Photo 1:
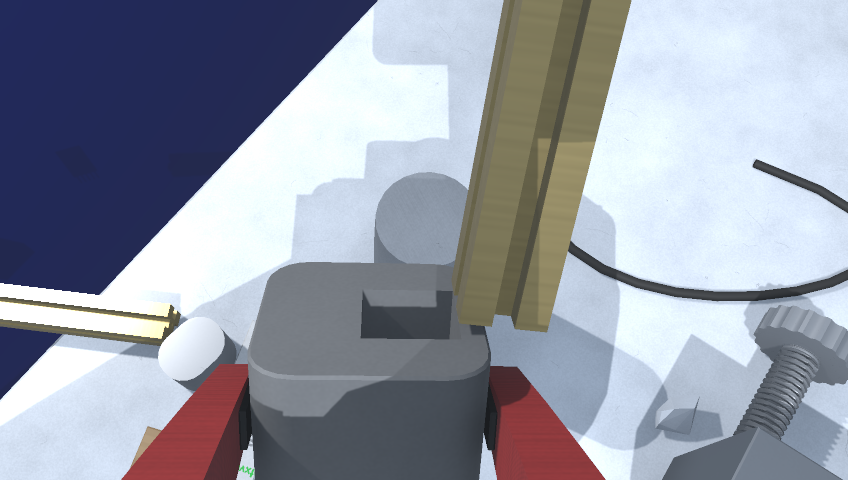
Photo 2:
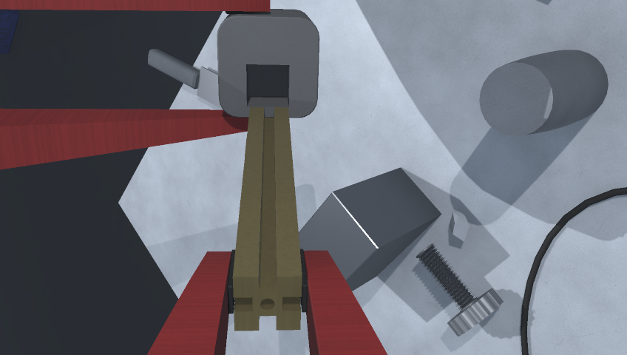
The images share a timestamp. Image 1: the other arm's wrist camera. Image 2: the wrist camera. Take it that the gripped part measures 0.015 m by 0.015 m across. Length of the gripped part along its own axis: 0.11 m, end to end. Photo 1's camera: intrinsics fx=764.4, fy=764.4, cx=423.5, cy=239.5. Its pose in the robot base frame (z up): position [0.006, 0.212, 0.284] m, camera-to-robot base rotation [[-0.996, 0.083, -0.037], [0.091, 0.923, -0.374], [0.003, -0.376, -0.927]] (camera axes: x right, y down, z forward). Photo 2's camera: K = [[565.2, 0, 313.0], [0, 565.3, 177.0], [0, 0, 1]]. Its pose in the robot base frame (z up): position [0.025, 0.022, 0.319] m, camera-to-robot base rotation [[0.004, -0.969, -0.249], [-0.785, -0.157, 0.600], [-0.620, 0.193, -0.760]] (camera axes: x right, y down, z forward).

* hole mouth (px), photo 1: (409, 313)
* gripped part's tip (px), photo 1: (497, 305)
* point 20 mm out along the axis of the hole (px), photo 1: (414, 207)
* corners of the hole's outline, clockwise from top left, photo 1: (362, 289), (452, 290), (461, 339), (360, 338)
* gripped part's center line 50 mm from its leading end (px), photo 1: (560, 13)
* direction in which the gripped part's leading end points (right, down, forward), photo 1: [-0.15, 0.90, 0.42]
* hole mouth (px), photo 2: (267, 86)
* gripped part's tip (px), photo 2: (269, 125)
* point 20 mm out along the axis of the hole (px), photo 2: (267, 97)
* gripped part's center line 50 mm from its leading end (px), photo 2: (268, 182)
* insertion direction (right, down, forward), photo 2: [-0.08, -0.35, 0.93]
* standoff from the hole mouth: 0.0016 m
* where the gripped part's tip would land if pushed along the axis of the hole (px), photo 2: (269, 124)
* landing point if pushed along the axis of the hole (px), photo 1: (496, 313)
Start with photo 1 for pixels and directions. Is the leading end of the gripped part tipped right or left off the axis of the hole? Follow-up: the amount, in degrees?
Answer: left, 6 deg
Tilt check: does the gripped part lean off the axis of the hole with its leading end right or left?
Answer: left
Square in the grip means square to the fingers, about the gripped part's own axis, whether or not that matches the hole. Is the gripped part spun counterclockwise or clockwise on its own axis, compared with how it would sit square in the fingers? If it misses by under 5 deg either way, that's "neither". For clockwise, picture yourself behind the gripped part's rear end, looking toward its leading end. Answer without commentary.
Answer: neither
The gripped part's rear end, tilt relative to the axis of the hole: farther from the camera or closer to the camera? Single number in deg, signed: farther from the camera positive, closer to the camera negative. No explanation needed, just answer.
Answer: 0
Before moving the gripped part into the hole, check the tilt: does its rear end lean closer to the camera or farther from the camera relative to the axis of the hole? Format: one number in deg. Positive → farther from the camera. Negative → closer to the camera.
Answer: 0
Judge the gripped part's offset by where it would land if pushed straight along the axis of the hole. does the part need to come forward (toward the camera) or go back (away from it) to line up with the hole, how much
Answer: forward, 2.3 mm
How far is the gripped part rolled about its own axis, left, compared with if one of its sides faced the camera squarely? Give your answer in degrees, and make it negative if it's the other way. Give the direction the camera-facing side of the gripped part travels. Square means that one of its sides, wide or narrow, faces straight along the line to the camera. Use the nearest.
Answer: -14
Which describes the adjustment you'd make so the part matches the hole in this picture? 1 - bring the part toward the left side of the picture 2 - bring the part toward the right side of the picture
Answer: 1
